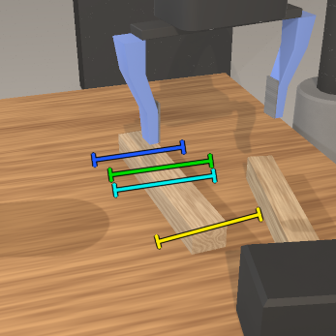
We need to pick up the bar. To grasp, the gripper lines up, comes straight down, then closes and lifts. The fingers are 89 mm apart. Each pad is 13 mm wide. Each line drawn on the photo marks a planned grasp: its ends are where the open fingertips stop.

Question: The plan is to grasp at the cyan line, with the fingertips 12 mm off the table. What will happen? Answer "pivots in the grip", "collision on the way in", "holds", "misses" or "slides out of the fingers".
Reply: holds
